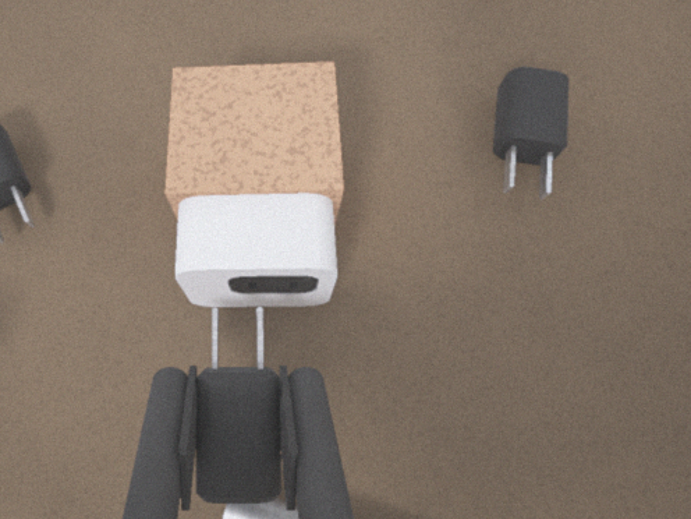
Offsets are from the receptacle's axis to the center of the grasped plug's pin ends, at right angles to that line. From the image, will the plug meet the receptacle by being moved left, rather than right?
No
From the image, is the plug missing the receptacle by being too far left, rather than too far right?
Yes
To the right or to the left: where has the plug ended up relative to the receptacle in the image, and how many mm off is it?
To the left, 10.8 mm
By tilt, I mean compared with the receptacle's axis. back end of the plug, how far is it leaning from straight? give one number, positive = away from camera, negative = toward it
+11°
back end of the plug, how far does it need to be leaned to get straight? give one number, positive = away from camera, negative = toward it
-11°
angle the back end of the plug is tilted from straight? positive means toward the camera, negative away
-11°
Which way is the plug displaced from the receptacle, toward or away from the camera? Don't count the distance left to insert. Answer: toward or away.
toward
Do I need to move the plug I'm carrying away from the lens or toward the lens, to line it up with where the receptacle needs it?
I need to move it away from the lens.
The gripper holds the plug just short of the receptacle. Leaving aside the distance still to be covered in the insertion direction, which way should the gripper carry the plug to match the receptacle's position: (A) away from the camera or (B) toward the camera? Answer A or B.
A
